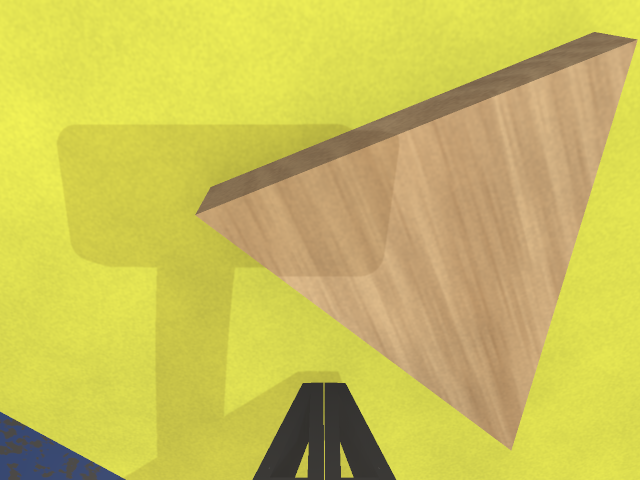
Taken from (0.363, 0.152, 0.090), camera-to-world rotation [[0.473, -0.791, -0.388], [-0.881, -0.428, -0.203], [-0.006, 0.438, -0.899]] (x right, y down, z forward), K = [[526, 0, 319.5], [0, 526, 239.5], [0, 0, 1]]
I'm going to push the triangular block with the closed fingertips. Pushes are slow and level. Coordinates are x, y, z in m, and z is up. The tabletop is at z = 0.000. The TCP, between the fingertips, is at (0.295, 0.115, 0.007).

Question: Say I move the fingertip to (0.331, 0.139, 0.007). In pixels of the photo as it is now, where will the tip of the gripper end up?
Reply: (299, 210)

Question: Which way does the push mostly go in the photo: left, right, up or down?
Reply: up

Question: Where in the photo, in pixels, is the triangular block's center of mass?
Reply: (437, 245)

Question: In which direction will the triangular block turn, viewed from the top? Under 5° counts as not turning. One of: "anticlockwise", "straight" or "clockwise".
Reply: clockwise

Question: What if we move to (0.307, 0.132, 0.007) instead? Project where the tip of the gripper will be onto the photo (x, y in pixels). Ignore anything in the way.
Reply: (276, 328)
